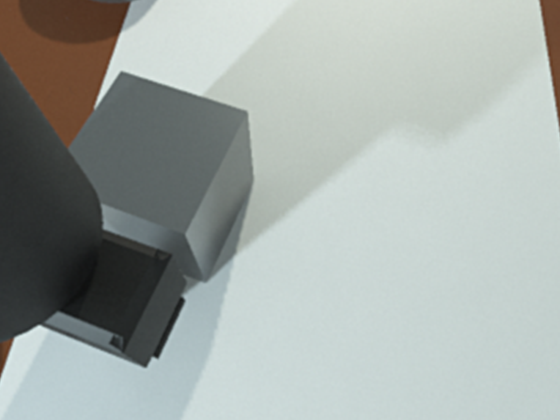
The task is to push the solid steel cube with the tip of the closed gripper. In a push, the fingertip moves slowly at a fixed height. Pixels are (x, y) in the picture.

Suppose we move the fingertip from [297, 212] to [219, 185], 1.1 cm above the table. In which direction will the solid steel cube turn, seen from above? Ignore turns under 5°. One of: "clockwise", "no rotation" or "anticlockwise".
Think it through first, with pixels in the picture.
In the picture, it goes mostly left.
The center of mass is at [165, 181]. Projected to the push's height, it's at [173, 201].
The push's line passes above the center of mass.
Pushing left, above the center of mass, turns it counterclockwise.
Answer: anticlockwise
